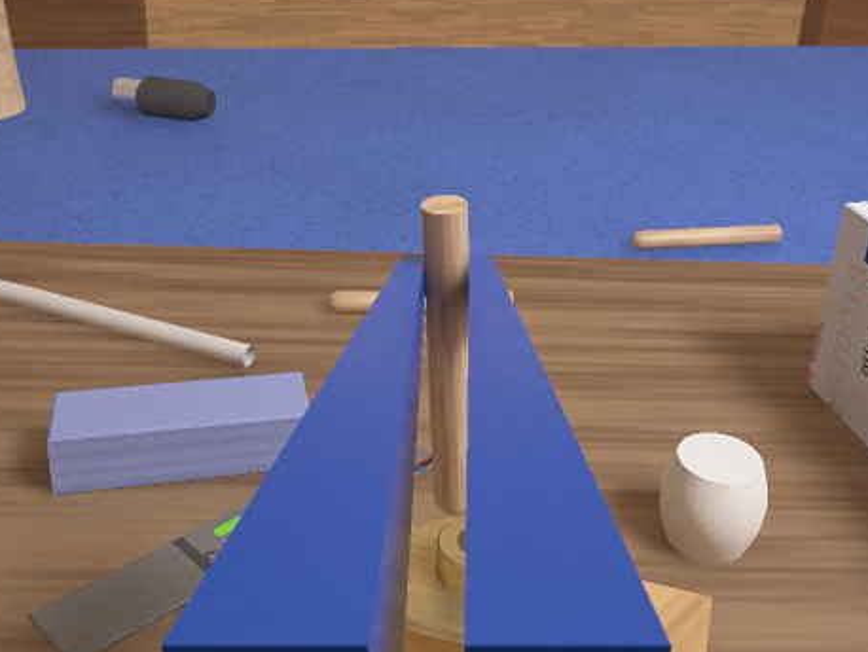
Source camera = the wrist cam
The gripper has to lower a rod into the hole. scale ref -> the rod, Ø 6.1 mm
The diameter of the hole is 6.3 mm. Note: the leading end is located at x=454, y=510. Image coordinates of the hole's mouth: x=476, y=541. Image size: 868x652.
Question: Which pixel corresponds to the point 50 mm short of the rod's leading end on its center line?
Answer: x=444, y=210
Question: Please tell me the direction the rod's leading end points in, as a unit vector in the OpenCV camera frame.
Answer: [0.02, 0.90, 0.44]
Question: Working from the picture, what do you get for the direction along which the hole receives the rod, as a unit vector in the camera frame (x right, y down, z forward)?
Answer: [-0.06, 0.91, 0.41]
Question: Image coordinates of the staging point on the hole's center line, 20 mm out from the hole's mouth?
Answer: x=484, y=431
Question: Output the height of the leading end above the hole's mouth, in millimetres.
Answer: 5 mm
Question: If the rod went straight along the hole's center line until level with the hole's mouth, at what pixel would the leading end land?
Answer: x=452, y=538
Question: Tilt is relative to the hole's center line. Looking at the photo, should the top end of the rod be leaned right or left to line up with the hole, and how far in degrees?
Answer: Right, 4°
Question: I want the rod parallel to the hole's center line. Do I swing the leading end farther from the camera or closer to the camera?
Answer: Closer
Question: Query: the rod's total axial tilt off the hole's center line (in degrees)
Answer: 5 degrees
